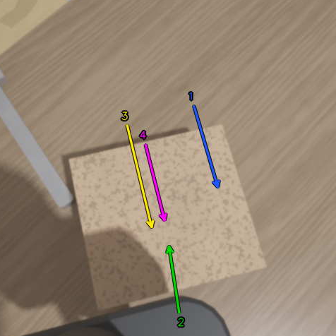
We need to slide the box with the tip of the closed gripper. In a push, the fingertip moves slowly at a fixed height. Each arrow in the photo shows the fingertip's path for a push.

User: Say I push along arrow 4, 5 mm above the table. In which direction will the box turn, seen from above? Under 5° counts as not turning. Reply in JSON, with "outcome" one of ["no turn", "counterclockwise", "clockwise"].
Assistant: {"outcome": "no turn"}
